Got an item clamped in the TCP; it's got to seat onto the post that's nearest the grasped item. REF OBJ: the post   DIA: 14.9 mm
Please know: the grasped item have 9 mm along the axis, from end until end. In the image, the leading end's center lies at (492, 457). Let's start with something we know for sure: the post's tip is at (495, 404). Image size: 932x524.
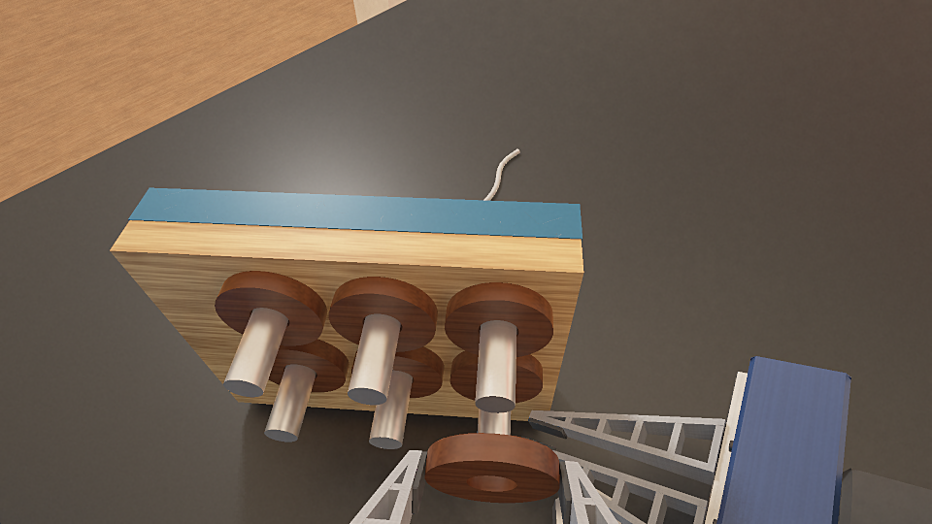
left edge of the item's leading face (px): (428, 453)
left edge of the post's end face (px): (475, 403)
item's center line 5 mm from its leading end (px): (492, 472)
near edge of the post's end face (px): (495, 396)
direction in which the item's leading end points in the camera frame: [0.08, -0.77, 0.63]
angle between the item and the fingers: 39°
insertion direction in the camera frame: [0.08, -0.77, 0.63]
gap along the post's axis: 20.6 mm
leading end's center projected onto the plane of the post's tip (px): (495, 401)
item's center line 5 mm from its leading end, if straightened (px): (492, 472)
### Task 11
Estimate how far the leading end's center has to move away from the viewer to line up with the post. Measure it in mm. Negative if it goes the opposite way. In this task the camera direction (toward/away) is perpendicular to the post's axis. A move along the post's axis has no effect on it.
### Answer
3.3
